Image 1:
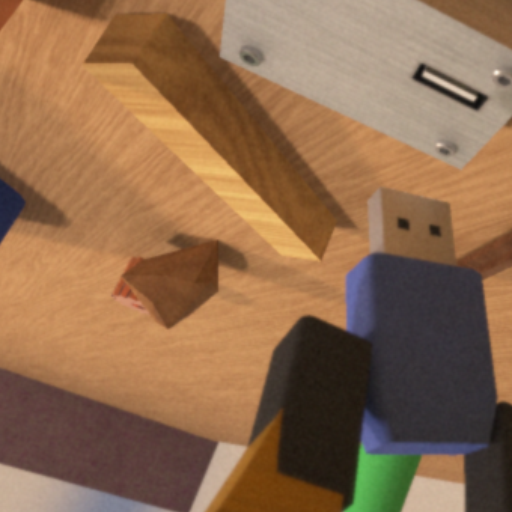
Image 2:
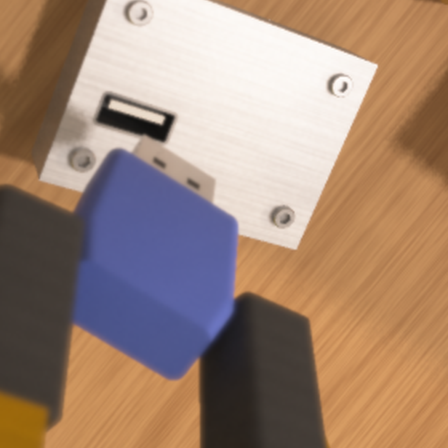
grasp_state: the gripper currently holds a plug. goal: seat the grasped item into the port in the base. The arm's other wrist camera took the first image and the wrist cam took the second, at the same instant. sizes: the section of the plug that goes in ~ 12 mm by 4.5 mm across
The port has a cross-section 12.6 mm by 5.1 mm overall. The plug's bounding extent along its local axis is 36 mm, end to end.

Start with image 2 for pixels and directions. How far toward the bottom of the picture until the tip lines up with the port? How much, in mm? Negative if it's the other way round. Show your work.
Tip at (172, 168), port at (136, 118)
Gap along the axis ≈ 22.3 mm
Pushed straight in, it lands at (137, 119)
Its miss has a component of 0.7 px toward the bottom of the picture
Scale that way ≈ 5.8 px/mm
Offset = 0.7 / 5.8 = 0.1 mm
Answer: -0.1
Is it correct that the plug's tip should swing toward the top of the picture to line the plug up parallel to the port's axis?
No
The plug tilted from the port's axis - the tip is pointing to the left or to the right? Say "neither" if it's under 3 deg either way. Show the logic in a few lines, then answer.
Tip at (172, 168)
30 mm back along its center line: (140, 285)
If it were straight, that would be at (245, 272)
The difference has a component of 100.2 px to the left
At about 9.29 px/mm, that's 100.2 / 9.29 = 10.8 mm
Its back end leans asin(10.8 / 30) = 21° that way, so its tip points to the right
Answer: Right
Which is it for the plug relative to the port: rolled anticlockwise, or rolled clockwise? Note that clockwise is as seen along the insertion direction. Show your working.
Across its tip, its midline runs from (135, 146) to (208, 191)
Matched to the port, that would run from (132, 151) to (211, 185)
So it's rolled about 10° clockwise
Answer: Clockwise
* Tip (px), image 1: (409, 201)
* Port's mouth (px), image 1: (450, 87)
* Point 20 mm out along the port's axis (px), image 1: (414, 188)
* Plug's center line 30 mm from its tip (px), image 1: (424, 398)
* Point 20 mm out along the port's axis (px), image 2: (166, 162)
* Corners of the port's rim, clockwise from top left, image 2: (106, 93), (176, 115), (164, 143), (95, 121)
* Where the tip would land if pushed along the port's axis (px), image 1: (449, 86)
